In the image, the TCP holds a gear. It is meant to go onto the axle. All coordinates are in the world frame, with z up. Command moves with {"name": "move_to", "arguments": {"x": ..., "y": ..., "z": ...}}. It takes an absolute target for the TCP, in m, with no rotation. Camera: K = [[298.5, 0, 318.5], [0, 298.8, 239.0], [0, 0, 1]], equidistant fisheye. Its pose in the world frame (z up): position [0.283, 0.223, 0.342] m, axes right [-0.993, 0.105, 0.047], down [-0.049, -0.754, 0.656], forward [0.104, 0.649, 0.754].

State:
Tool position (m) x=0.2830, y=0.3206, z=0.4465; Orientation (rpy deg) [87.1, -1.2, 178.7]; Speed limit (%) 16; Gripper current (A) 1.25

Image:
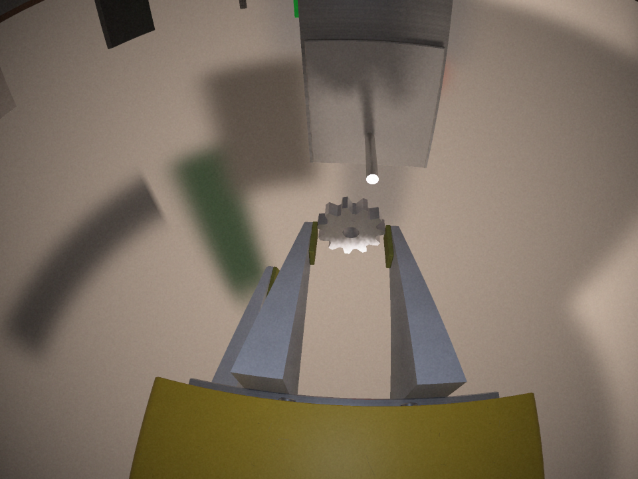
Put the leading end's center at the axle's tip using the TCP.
{"name": "move_to", "arguments": {"x": 0.2725, "y": 0.3455, "z": 0.4390}}
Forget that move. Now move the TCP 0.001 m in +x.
{"name": "move_to", "arguments": {"x": 0.2840, "y": 0.3206, "z": 0.4465}}
